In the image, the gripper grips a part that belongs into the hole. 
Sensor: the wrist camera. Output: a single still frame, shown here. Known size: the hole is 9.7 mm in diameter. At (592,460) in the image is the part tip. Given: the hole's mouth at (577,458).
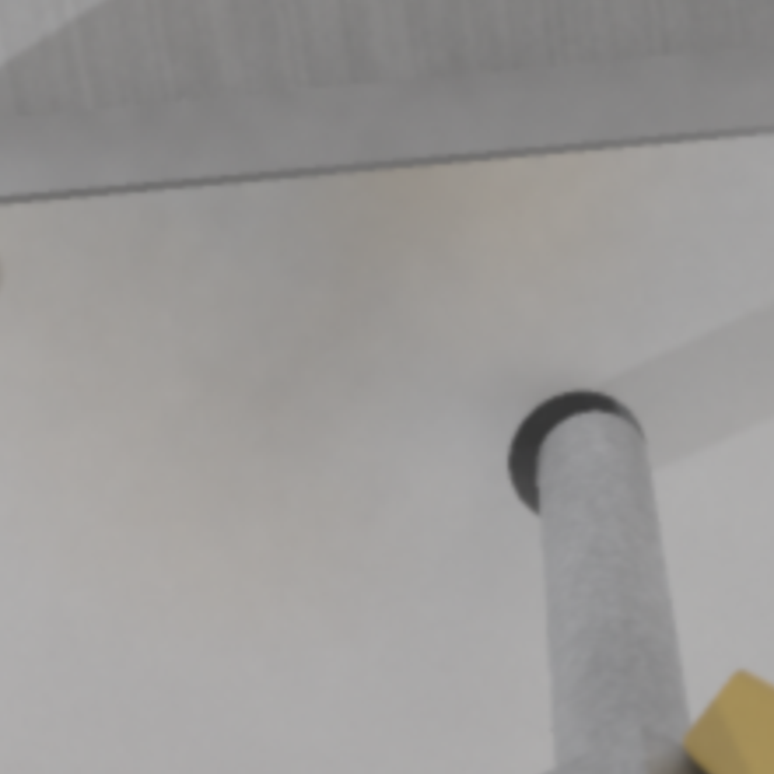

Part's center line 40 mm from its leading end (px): (620,717)
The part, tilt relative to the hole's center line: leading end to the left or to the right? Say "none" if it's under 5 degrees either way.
Right
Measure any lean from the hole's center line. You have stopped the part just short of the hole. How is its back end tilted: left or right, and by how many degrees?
Left, 7.6°
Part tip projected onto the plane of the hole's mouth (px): (584,449)
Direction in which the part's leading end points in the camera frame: [0.16, -0.48, 0.86]
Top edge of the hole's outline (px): (582,390)
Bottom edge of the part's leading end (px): (588,504)
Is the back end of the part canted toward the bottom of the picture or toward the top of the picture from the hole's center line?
Down
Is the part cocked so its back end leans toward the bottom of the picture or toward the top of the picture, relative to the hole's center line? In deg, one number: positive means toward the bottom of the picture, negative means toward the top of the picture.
7.3
